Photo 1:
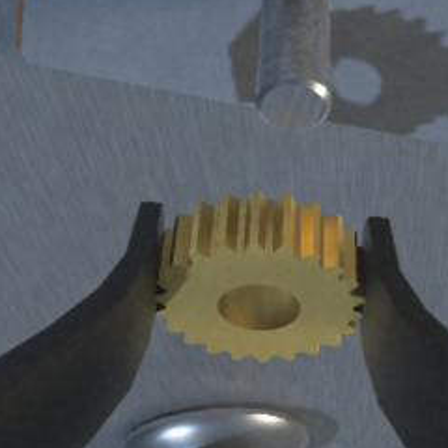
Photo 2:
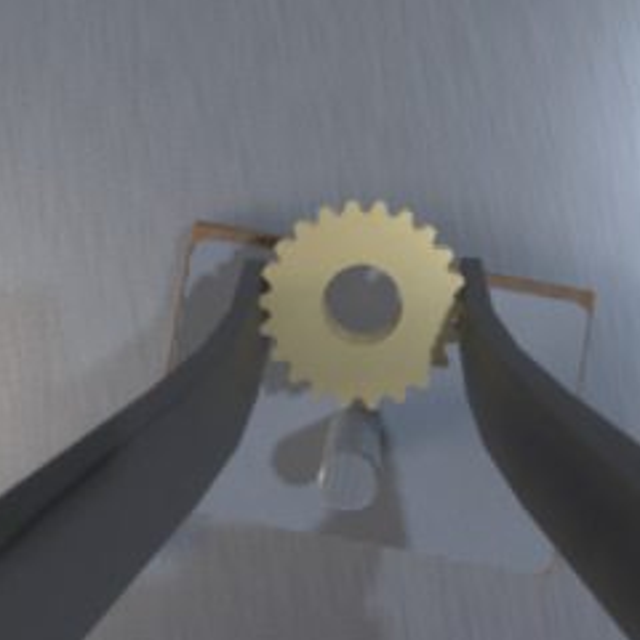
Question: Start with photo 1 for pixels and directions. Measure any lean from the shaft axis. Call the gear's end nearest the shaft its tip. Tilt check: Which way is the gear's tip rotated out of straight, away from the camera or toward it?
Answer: The tip is rotated 2° away from the camera.
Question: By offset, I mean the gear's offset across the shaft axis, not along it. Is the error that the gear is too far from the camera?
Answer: Yes
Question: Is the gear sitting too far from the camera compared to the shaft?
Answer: Yes
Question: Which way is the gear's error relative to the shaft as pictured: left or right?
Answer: Left
